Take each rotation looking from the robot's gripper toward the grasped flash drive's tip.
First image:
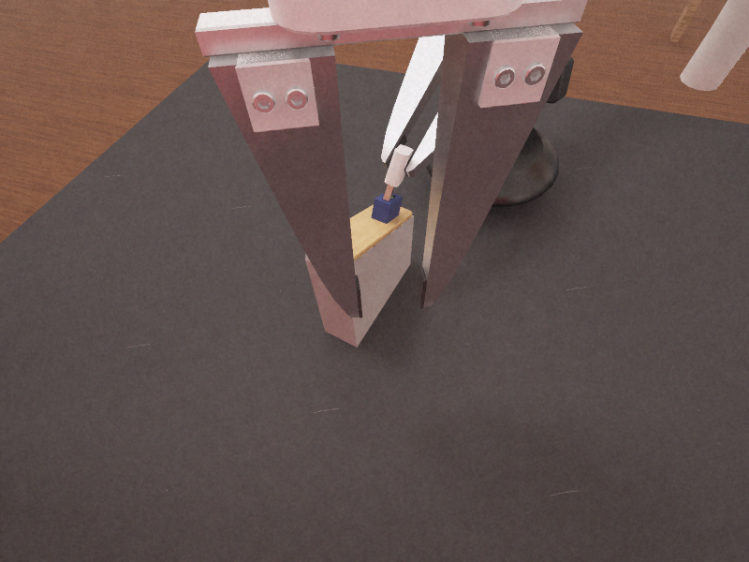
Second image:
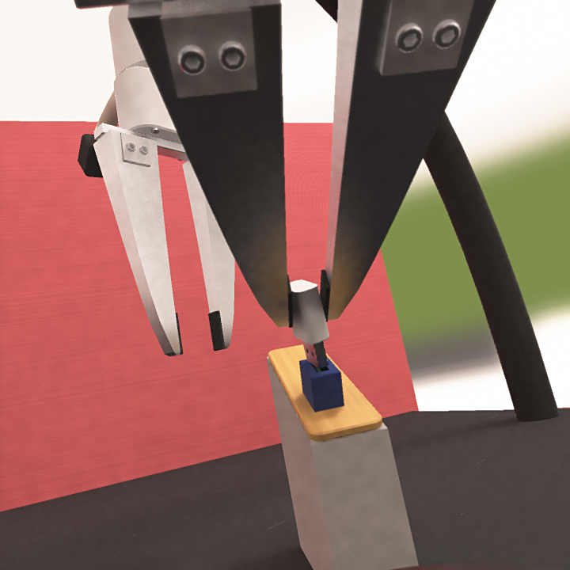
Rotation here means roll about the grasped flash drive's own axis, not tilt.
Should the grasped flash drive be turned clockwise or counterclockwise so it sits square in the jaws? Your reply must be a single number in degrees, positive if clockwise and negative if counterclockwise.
17
